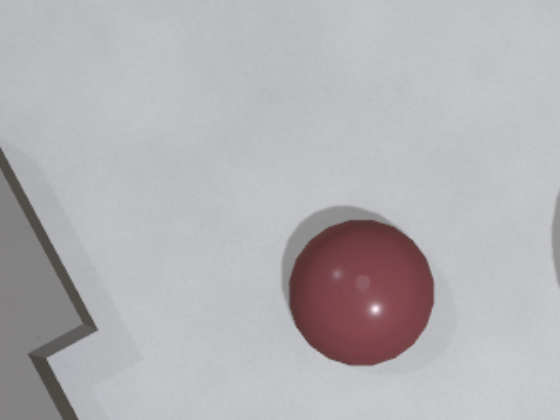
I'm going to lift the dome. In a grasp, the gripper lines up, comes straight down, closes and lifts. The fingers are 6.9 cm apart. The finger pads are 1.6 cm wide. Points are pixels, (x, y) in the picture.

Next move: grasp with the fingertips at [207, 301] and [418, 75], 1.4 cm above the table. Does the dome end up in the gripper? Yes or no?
No
